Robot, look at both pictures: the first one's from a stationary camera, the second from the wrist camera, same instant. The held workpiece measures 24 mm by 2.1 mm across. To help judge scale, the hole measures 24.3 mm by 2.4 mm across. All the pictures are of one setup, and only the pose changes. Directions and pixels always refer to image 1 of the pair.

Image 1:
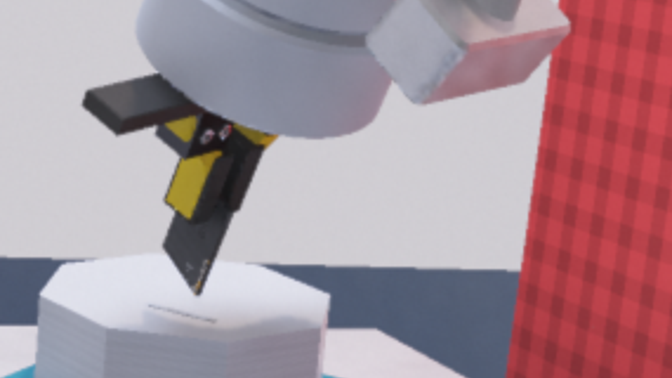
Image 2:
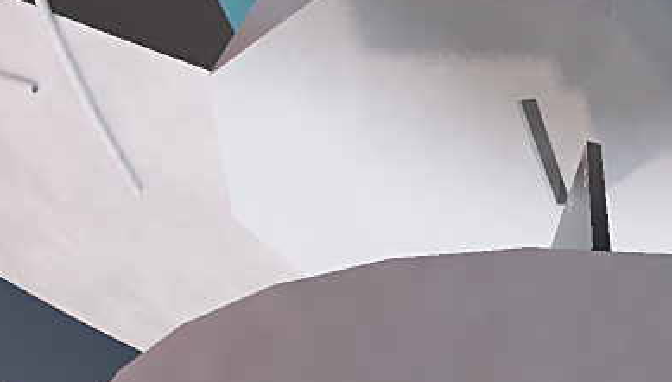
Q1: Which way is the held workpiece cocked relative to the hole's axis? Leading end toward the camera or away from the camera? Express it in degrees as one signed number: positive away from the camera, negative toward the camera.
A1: 19
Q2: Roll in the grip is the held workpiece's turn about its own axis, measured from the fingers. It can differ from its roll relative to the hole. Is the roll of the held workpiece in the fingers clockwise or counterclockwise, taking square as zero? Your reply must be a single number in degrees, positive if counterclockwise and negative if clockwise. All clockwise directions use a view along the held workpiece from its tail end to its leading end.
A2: -19
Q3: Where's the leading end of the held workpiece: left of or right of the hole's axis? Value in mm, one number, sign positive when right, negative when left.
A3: -1
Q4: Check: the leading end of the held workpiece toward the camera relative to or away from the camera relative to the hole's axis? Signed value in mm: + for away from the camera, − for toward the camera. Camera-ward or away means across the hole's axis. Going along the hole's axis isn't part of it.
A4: -5
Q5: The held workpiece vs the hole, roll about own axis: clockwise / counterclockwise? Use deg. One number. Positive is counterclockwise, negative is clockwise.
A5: -29
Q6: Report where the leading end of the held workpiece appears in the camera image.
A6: [180, 271]
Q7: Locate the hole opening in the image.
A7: [180, 312]

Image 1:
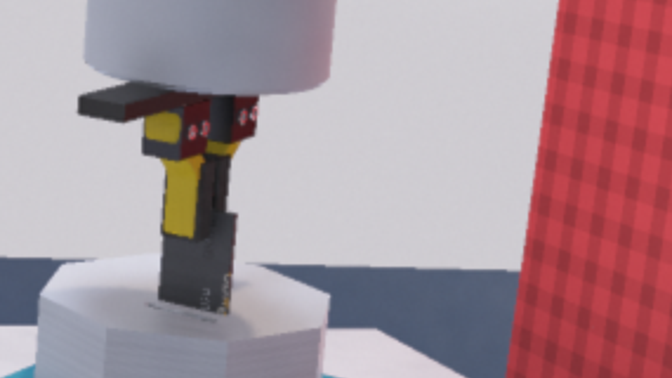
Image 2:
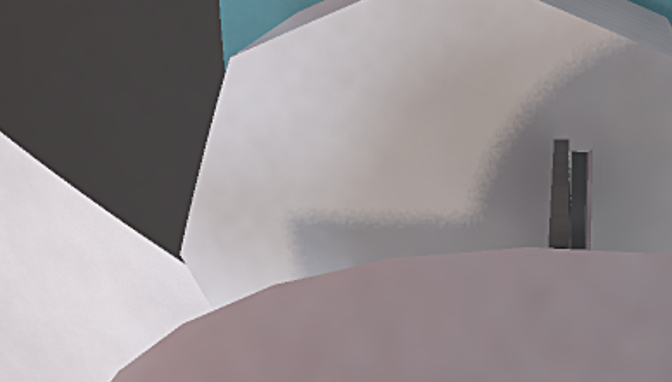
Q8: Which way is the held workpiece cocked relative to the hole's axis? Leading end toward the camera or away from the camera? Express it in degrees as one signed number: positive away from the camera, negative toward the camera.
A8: 0
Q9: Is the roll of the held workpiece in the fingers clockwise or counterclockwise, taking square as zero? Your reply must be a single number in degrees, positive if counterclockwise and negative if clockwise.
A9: 0
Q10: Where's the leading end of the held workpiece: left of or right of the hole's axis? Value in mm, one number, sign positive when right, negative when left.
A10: 4
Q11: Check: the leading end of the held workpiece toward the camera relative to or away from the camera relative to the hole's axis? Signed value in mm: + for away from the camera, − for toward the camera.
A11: 0
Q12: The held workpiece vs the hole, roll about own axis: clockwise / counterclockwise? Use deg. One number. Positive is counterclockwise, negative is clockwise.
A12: 2
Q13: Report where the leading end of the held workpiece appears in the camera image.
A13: [193, 307]
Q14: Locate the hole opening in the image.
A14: [180, 312]
